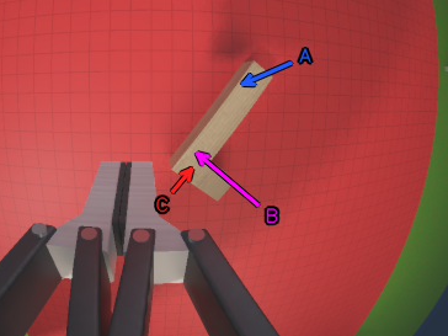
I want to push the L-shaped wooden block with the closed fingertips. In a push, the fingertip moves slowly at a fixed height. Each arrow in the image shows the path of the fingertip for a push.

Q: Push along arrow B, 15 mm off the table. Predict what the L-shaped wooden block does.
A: It slides, and turns clockwise by about 35° (seen from above).
